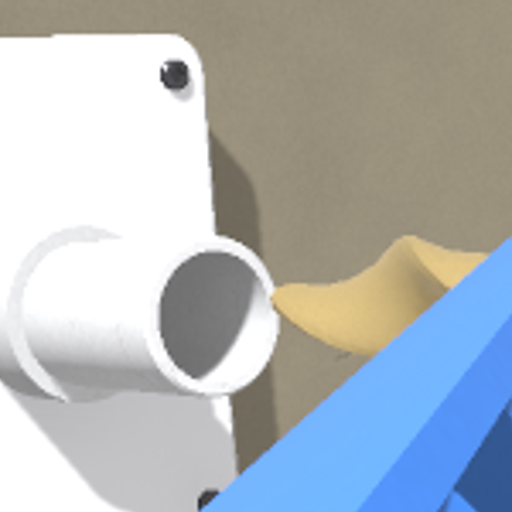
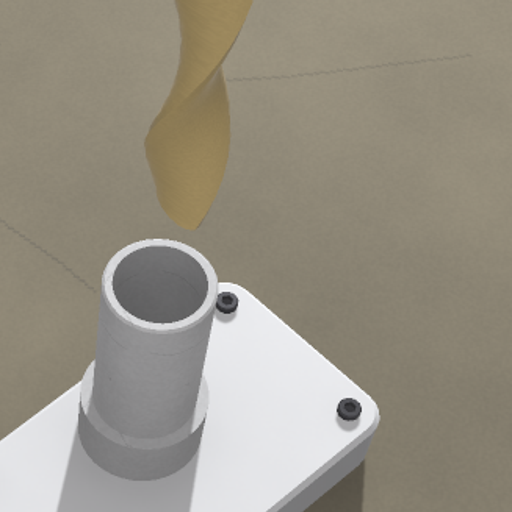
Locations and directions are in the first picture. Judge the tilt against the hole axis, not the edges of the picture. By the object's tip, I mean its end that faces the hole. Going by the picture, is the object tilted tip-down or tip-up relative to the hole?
tip-down
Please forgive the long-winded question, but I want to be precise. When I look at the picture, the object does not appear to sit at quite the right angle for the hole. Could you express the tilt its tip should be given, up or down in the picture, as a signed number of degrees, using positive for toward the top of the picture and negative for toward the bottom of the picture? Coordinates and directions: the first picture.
+5°
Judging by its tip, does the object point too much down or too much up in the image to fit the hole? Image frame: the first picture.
down
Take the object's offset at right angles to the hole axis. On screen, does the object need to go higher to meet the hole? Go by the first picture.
No
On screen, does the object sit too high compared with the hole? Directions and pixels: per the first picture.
Yes
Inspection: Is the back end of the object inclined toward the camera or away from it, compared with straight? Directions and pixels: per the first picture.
The back end is inclined 5° toward the camera.
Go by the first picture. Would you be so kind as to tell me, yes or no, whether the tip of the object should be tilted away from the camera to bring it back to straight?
No
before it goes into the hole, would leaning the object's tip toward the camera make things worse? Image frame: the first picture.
no
